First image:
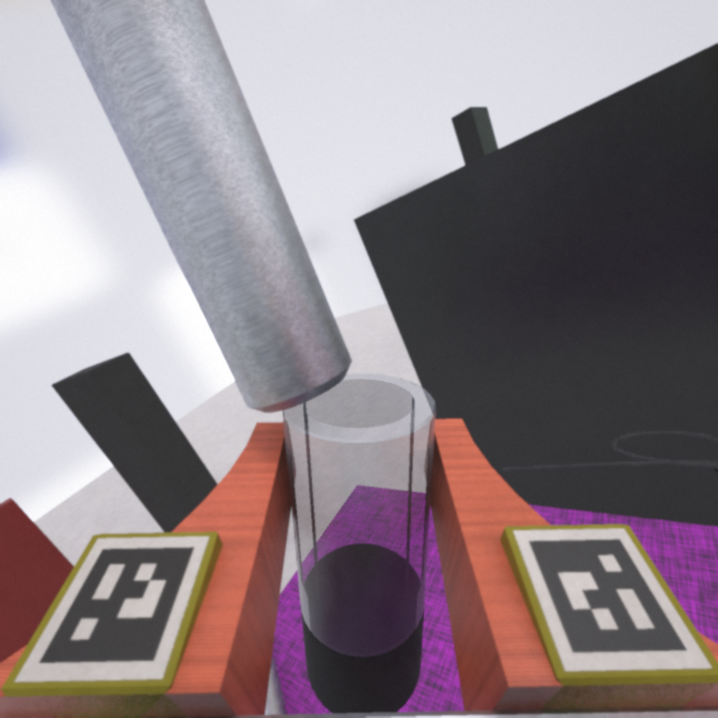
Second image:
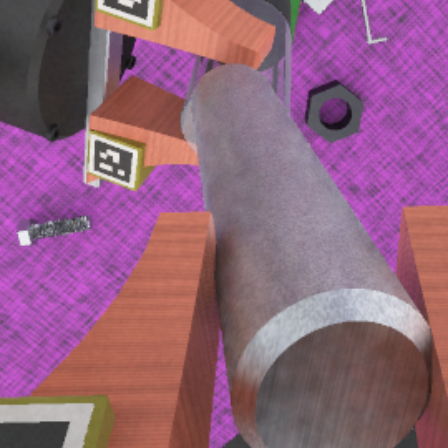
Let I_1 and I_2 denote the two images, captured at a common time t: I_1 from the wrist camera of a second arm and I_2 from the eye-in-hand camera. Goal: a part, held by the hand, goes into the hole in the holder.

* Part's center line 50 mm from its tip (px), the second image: (260, 177)
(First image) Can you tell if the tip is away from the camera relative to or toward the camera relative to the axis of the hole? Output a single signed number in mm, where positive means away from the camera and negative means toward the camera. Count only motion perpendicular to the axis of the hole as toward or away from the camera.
-1.5
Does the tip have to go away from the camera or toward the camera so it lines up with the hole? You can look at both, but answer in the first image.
Away
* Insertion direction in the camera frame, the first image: [0.02, 0.94, 0.33]
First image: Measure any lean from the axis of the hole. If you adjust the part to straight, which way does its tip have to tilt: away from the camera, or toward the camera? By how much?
Away from the camera, 9 degrees
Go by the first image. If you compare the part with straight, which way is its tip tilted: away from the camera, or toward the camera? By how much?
Toward the camera, 9 degrees
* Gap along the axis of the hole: 3.2 mm
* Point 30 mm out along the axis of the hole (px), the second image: (225, 207)
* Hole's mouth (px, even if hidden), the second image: (235, 127)
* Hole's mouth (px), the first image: (359, 400)
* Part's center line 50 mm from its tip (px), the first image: (178, 108)
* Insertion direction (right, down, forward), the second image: [-0.01, -0.56, 0.83]
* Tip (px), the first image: (304, 390)
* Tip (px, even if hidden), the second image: (232, 101)
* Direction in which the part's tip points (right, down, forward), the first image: [0.37, 0.91, 0.20]
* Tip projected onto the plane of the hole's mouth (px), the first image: (305, 406)
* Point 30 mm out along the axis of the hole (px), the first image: (356, 236)
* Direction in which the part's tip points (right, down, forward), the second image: [-0.20, -0.26, 0.94]
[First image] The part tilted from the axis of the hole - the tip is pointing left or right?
Right
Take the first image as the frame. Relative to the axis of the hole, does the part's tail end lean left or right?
Left
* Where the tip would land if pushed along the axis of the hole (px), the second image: (233, 94)
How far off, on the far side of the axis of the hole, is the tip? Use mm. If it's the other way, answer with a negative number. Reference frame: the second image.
-10.2
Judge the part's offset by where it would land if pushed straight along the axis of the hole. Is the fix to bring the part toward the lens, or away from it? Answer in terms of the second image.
Away from the lens, 10.2 mm.
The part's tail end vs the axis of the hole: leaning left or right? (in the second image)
Right
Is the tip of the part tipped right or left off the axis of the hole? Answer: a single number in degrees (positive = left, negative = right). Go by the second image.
8
